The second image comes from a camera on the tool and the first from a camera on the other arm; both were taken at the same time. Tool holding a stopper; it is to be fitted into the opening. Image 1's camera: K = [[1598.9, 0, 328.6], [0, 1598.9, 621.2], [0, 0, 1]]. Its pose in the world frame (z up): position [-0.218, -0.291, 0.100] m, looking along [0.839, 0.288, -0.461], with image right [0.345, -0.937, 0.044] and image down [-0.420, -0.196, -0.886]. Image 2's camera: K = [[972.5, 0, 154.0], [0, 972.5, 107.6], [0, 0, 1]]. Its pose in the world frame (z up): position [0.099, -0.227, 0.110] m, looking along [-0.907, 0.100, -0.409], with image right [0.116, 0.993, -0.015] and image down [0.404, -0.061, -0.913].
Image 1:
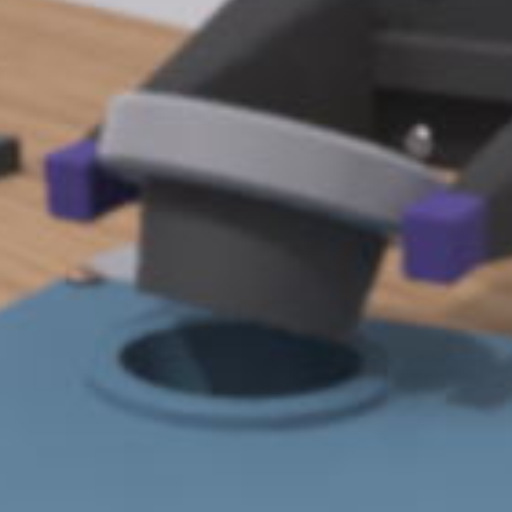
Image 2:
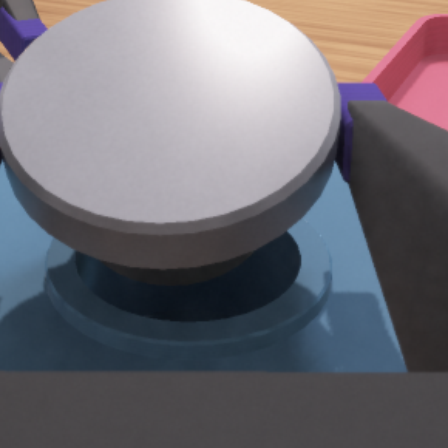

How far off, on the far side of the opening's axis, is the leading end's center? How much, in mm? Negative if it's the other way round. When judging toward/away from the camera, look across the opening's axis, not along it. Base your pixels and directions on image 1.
-4

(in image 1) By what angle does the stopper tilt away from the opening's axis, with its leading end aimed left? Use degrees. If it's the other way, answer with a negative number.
12

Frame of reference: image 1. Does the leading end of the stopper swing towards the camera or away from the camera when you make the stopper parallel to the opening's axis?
Away
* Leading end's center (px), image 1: (243, 318)
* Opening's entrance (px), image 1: (241, 358)
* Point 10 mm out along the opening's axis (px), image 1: (242, 286)
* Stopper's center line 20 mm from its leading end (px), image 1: (278, 167)
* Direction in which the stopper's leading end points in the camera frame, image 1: [-0.24, 0.96, 0.16]
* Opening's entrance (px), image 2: (187, 253)
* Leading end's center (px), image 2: (173, 203)
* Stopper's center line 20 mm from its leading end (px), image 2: (167, 109)
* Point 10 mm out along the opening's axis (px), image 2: (187, 194)
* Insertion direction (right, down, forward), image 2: [0.02, 0.91, 0.41]
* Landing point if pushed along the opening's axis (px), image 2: (173, 242)
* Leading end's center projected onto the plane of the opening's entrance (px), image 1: (242, 367)

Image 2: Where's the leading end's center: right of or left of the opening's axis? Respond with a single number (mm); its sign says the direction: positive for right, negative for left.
-2
